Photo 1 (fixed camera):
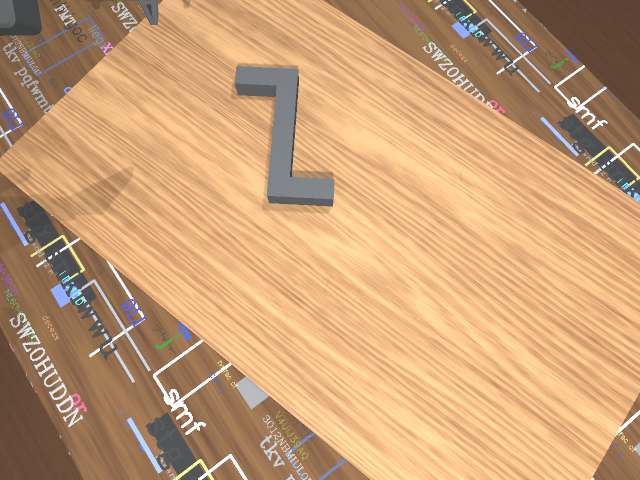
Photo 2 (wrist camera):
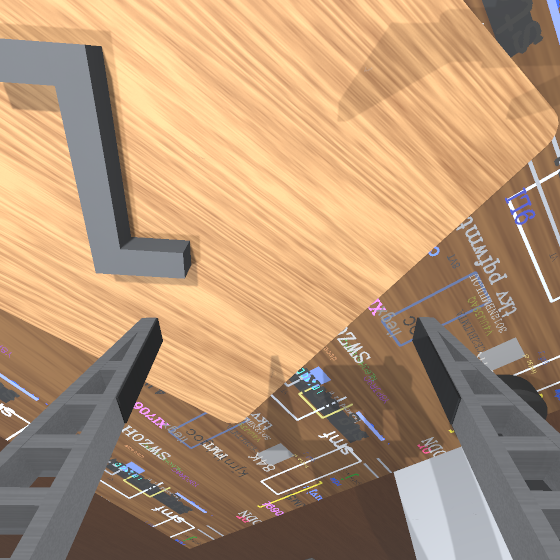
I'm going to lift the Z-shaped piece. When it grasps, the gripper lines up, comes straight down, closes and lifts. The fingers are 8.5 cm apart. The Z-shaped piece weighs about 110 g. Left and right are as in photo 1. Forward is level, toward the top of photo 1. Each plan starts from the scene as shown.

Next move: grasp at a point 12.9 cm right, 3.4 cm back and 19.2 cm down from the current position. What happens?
A finger hits the table on the way in.

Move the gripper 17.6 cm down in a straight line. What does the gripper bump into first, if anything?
The table

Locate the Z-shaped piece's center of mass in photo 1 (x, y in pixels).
[283, 135]

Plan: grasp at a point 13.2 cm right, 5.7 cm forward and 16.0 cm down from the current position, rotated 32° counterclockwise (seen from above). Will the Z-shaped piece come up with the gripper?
Yes

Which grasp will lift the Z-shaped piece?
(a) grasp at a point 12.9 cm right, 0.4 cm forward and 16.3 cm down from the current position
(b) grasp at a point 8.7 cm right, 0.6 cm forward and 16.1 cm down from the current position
(a)

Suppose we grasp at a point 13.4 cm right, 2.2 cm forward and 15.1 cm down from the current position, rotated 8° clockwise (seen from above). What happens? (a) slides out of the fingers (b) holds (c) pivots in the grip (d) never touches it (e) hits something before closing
b
